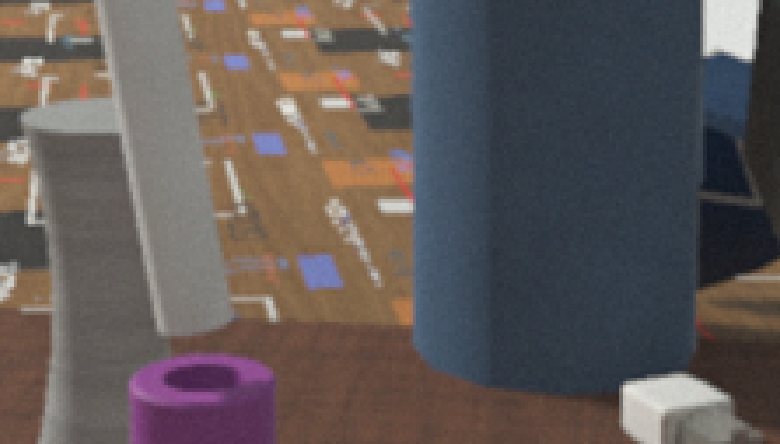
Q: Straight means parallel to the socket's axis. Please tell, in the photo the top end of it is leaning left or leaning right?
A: left
